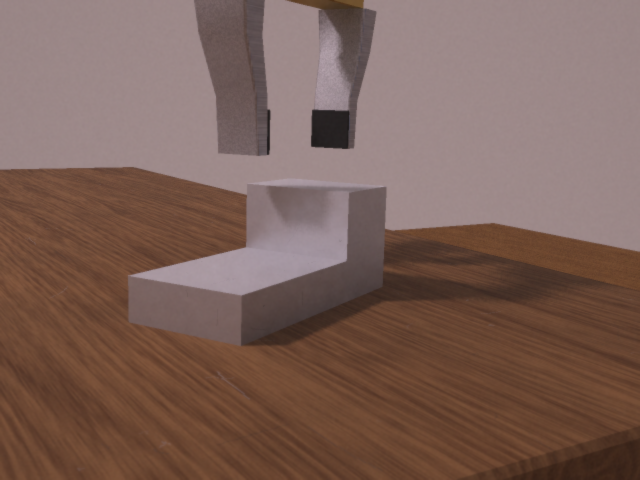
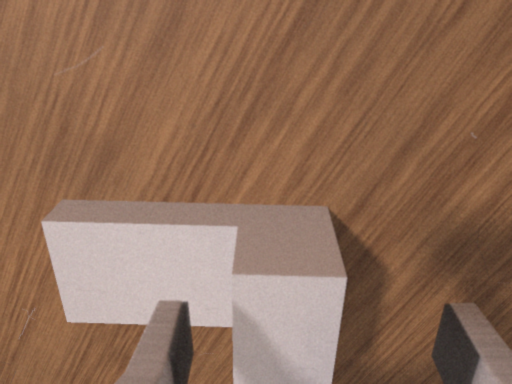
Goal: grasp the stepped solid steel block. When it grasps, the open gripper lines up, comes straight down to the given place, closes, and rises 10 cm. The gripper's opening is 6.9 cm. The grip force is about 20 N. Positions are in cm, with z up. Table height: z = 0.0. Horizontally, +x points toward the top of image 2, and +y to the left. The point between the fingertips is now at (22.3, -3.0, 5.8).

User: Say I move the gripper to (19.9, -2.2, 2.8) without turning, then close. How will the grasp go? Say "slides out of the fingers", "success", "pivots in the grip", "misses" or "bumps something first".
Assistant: success

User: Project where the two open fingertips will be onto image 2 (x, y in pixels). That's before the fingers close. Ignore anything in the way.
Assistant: (188, 314) and (373, 315)

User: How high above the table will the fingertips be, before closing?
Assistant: 2.8 cm
